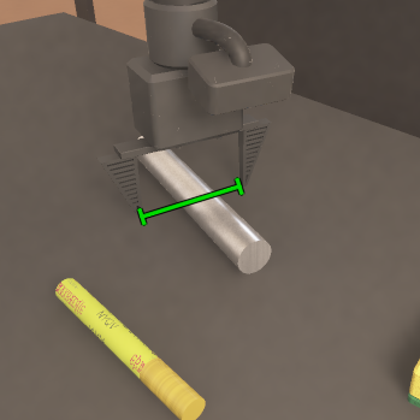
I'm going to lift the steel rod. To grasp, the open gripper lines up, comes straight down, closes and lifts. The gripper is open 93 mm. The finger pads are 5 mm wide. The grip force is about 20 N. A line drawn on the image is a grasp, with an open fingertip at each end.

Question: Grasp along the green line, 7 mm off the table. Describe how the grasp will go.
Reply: It's held firmly, and lifts cleanly.
